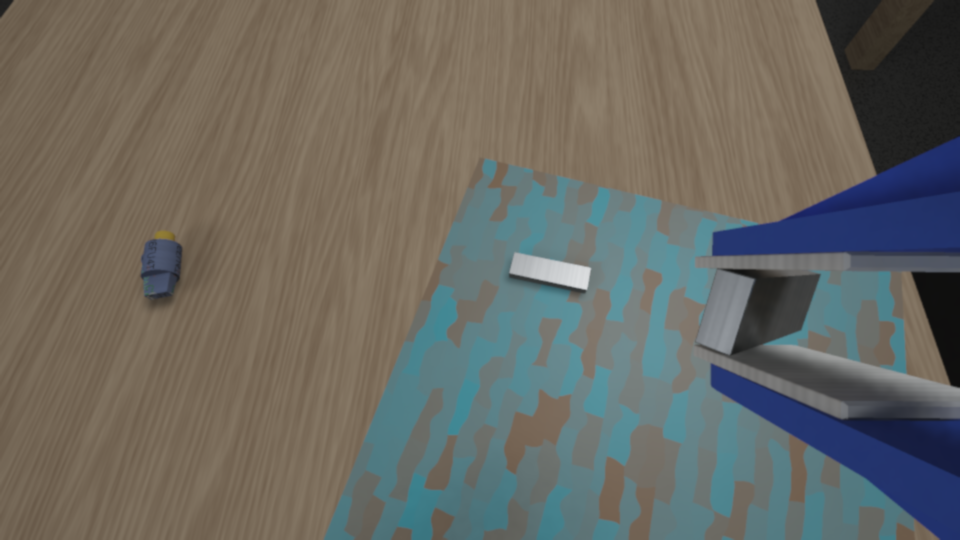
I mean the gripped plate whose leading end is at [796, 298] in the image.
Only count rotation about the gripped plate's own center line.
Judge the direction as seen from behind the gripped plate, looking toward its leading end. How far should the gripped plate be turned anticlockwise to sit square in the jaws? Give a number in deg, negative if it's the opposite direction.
15.4
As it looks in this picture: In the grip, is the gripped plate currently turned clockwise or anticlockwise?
Clockwise
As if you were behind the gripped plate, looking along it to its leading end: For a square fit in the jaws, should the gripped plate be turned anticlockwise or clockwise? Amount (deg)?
15.4° anticlockwise
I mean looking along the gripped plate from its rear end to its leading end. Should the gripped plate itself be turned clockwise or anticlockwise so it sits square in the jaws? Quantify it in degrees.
15.4° anticlockwise
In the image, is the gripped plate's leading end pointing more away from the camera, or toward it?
Away
